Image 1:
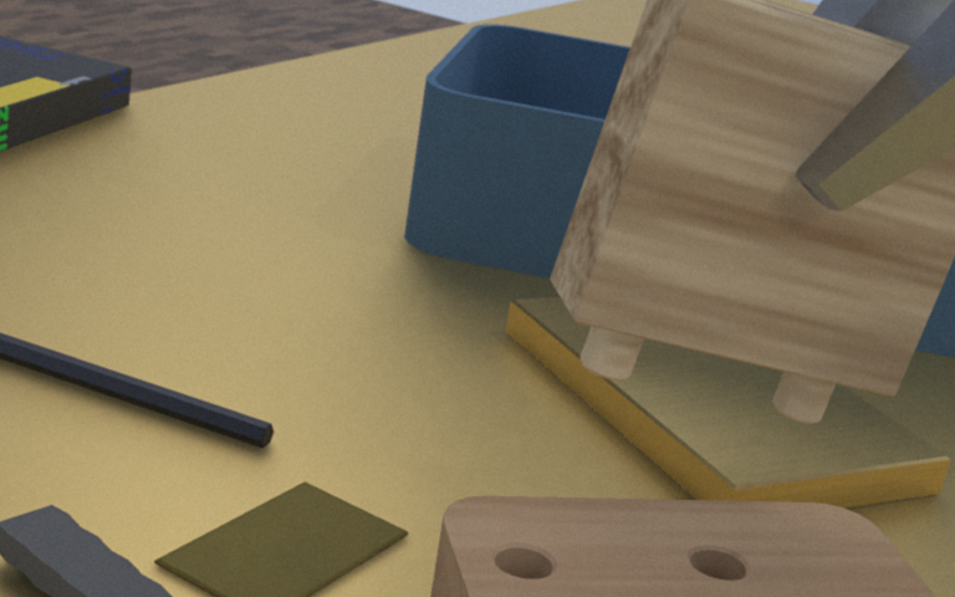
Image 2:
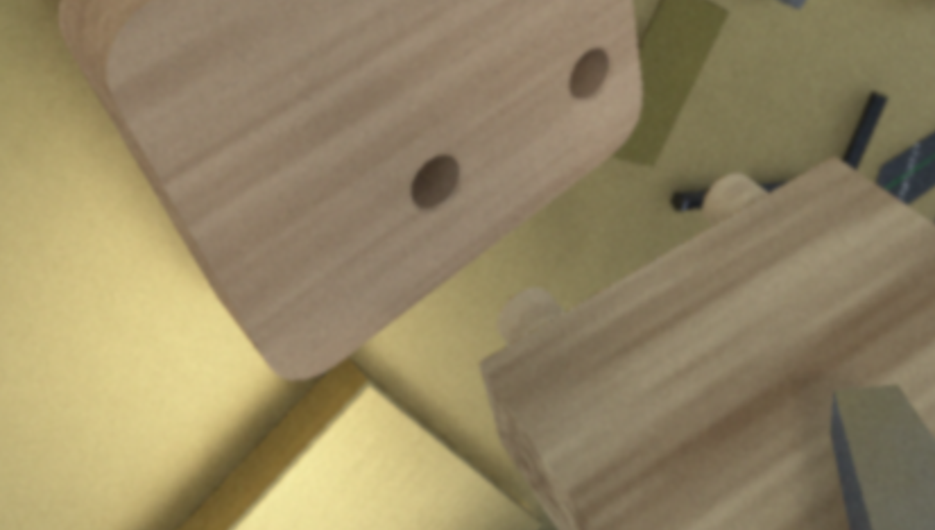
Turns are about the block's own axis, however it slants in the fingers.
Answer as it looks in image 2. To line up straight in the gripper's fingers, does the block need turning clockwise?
no
